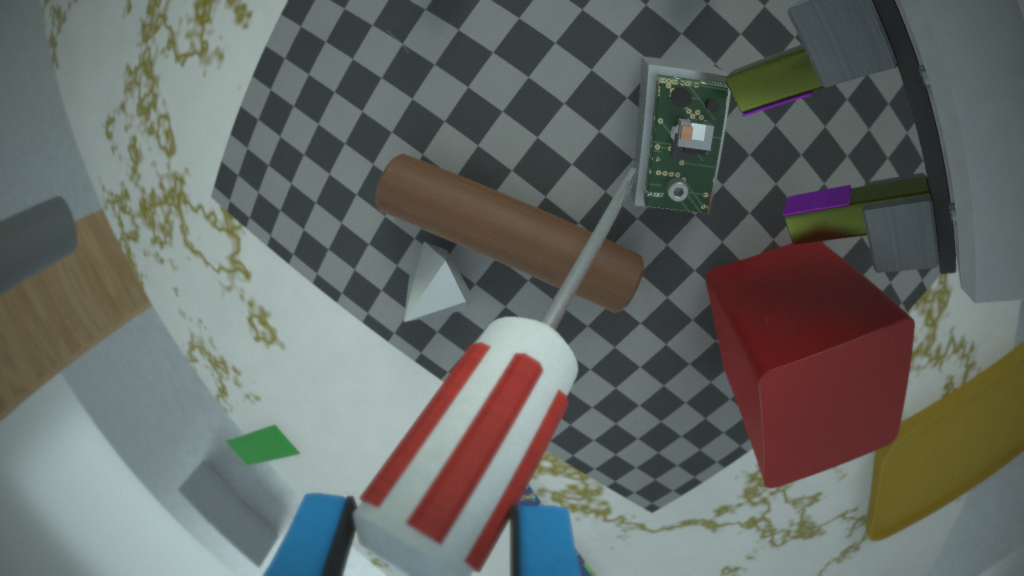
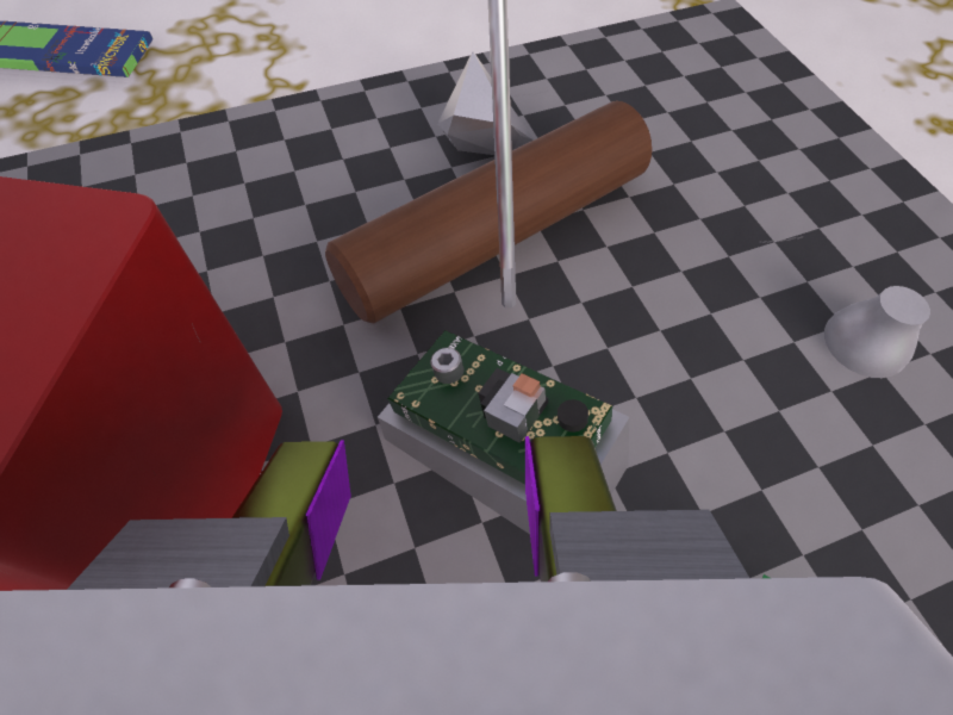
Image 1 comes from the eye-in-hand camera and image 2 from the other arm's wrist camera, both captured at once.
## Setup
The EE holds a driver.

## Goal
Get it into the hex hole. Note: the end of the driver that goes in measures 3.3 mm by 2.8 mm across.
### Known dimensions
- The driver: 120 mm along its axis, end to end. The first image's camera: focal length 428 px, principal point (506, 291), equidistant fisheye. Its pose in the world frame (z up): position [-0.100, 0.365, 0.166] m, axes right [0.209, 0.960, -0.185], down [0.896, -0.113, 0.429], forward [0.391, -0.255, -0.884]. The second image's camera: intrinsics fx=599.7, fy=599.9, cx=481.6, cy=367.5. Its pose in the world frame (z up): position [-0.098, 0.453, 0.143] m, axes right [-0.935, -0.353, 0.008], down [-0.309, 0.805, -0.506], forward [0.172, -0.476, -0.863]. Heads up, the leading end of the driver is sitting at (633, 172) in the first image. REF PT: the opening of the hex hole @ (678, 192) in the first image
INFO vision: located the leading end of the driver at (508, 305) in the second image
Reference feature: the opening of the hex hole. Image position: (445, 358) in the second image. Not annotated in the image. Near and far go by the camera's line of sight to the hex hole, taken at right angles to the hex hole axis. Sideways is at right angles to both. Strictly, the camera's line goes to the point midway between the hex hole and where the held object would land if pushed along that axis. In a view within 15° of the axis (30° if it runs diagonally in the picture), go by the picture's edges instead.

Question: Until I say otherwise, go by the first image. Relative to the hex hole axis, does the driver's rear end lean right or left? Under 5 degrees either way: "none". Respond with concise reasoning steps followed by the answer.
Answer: Tip at (633, 172)
50 mm back along its center line: (584, 262)
If it were straight, that would be at (651, 253)
The difference has a component of 68.0 px left
At about 4.6 px/mm, that's 68.0 / 4.6 = 14.8 mm
Its rear end leans asin(14.8 / 50) = 17° that way, so its tip points right
Answer: Left
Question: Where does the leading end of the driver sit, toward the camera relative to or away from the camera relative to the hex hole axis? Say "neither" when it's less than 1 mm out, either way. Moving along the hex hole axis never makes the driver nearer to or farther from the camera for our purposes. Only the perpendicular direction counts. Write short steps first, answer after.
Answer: The first image: tip at (633, 172), hex hole at (678, 192)
The second image: tip at (508, 305), hex hole at (445, 358)
Let g be the gap along the axis, d the offset away from the first image's camera, and s the offset to the right in the first image
s ≈ -11.7 mm
In the first image it looks -11.3 mm out along the axis: 0.41 g + 0.91 d + 0.09 s = -11.3
In the second image it looks 7.3 mm out along the axis: 0.62 g + 0.32 d - 0.72 s = 7.3
Solving: g = 5.2 mm, d = -13.6 mm
Answer: Toward
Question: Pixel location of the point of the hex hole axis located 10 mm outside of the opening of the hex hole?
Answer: (684, 204)
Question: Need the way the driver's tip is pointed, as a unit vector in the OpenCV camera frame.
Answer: [0.45, -0.61, 0.65]
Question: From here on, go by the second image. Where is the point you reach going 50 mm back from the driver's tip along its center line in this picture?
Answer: (499, 60)
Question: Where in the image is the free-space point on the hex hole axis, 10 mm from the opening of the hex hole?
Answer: (436, 331)
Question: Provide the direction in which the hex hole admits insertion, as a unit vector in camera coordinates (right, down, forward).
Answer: [0.14, 0.58, 0.80]
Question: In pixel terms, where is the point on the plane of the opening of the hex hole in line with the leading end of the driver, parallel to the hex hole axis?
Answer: (511, 320)
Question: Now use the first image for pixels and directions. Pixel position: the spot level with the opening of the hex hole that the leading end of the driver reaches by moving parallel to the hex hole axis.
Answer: (632, 166)
